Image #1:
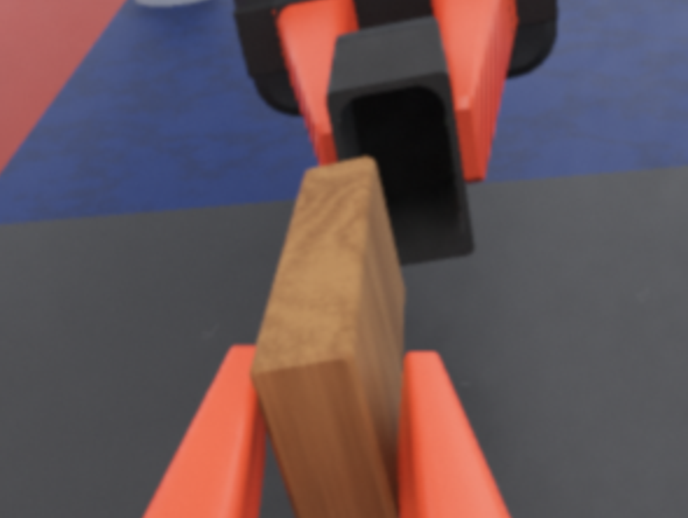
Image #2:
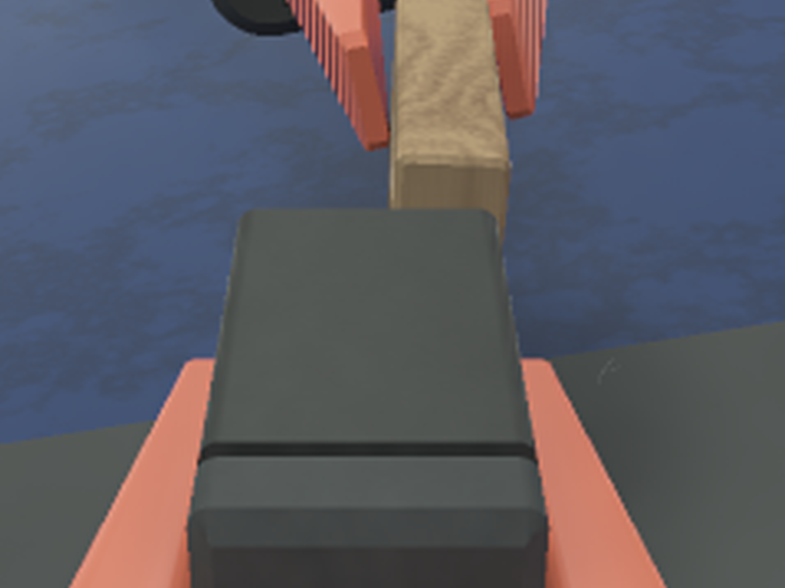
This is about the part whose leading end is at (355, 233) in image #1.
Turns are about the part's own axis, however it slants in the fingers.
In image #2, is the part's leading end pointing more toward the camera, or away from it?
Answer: toward
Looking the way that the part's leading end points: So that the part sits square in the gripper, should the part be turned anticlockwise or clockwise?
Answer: clockwise
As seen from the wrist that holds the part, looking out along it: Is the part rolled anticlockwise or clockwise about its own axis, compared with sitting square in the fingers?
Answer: anticlockwise
